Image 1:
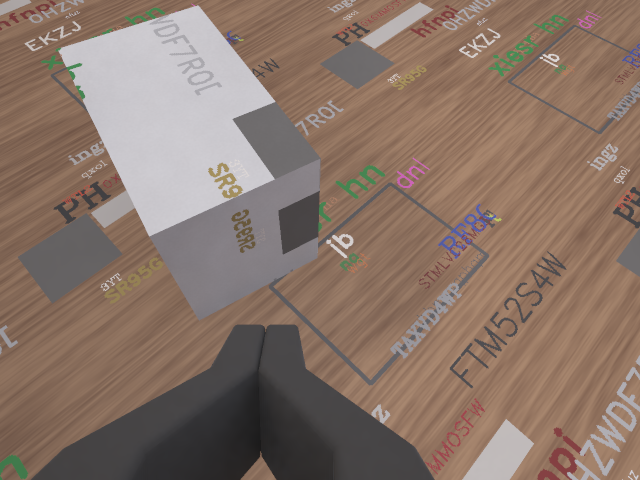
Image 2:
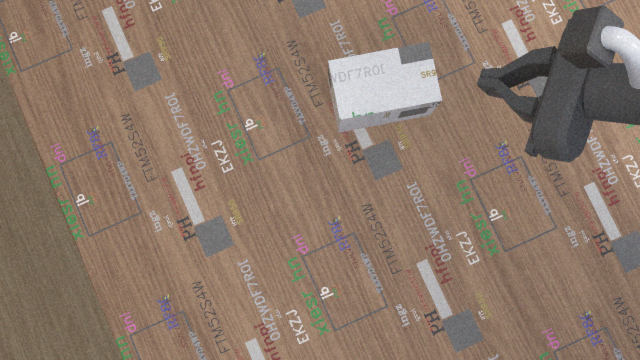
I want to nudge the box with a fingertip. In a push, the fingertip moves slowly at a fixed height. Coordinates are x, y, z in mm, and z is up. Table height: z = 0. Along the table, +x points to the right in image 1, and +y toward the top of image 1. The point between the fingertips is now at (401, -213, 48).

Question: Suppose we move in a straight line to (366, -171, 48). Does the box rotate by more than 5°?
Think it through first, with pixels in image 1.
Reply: The push goes from (266, 367) to (151, 216).
In image 1, it goes mostly up.
The center of mass is at (198, 162). Projected to the push's height, it's at (186, 123).
The push's line passes left of the center of mass.
Pushing up, left of the center of mass, turns it clockwise.
Answer: Yes.

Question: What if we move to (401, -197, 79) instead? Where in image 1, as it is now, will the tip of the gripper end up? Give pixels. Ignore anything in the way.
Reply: (259, 241)

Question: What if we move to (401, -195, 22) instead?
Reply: (277, 330)

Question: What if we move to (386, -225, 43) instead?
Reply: (198, 424)

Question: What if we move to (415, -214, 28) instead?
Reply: (322, 389)

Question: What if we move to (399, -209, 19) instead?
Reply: (267, 381)
